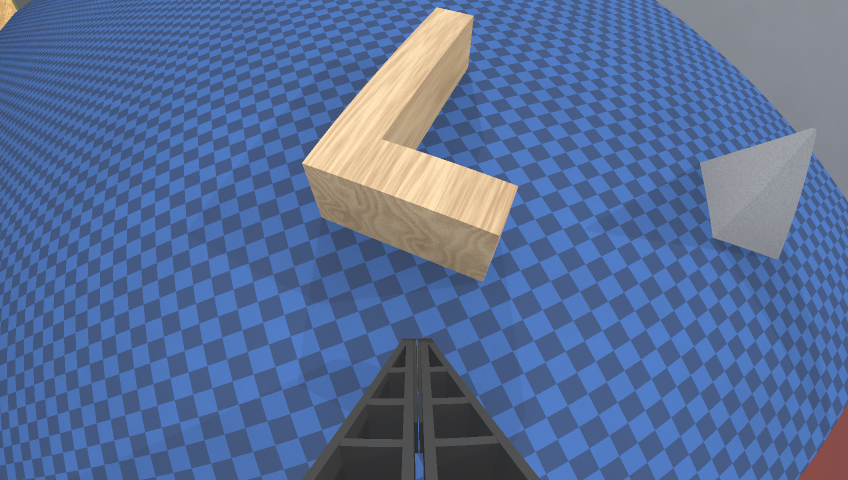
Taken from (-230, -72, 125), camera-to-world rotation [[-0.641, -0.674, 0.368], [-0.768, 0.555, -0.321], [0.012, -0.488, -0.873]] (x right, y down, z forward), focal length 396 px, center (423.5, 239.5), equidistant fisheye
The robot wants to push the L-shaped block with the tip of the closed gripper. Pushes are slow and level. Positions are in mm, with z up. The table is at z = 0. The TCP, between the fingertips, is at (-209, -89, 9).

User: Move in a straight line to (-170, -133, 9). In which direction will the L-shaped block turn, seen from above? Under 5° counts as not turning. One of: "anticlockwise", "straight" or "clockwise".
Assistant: anticlockwise

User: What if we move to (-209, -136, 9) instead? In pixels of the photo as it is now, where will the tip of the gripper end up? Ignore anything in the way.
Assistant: (525, 263)

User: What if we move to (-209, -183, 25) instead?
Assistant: (618, 167)

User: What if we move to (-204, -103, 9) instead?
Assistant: (442, 313)

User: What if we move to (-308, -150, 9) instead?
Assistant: (733, 429)
